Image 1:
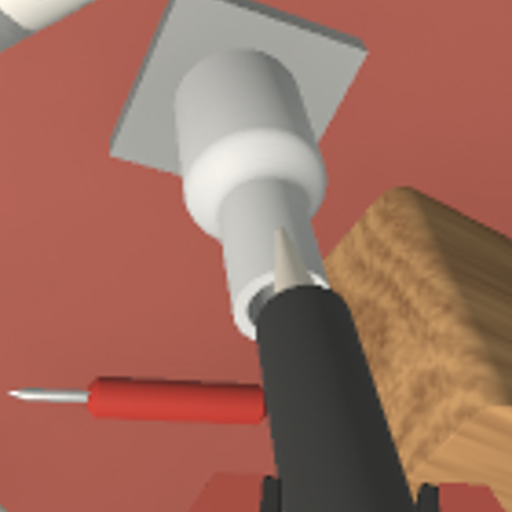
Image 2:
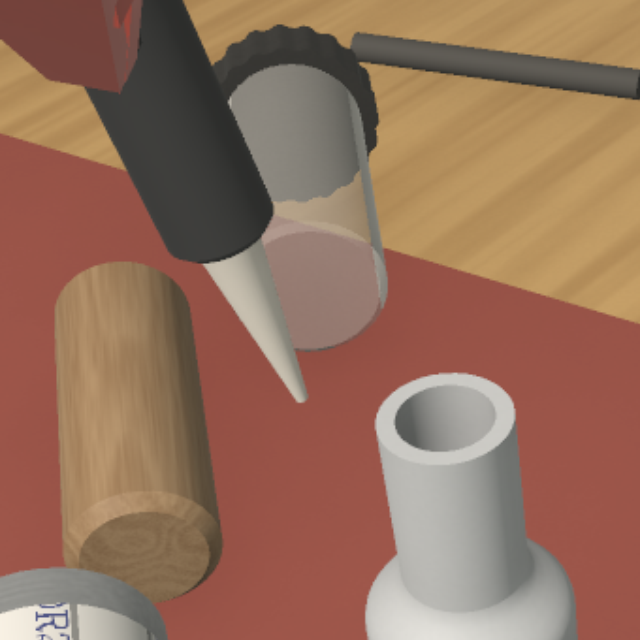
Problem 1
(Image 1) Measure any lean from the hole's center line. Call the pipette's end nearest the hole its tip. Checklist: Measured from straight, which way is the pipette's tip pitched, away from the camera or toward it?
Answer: The tip is pitched 11° away from the camera.
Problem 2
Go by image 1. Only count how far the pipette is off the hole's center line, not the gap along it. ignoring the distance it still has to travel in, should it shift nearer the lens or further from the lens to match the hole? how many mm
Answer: further from the lens, 14.6 mm
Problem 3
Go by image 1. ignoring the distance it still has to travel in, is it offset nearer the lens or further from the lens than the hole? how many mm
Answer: nearer the lens, 14.6 mm
